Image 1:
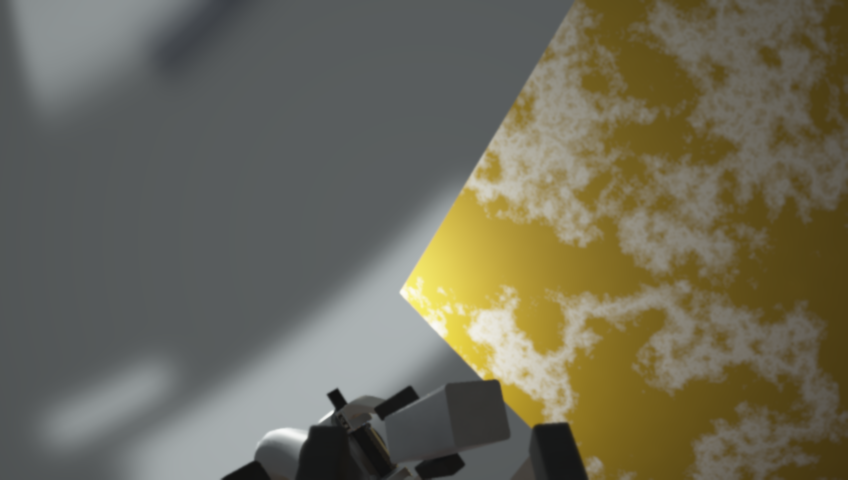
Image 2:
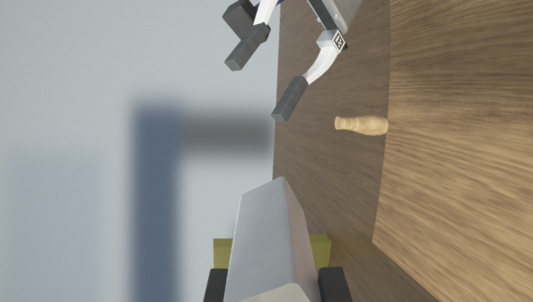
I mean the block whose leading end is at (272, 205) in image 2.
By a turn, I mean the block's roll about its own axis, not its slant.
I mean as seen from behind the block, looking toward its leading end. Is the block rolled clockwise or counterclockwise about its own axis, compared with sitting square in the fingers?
Counterclockwise
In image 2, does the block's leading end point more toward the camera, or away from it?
Away
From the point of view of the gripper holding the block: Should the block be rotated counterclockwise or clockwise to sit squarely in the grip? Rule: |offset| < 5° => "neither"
Clockwise
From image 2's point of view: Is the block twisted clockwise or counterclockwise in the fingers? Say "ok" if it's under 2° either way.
Counterclockwise
